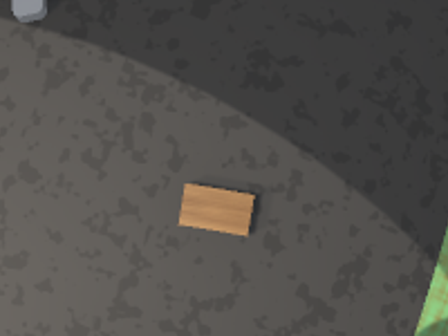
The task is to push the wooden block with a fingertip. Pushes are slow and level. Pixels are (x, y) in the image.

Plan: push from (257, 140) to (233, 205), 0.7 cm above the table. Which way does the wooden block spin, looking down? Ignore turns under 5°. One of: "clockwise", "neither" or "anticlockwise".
clockwise
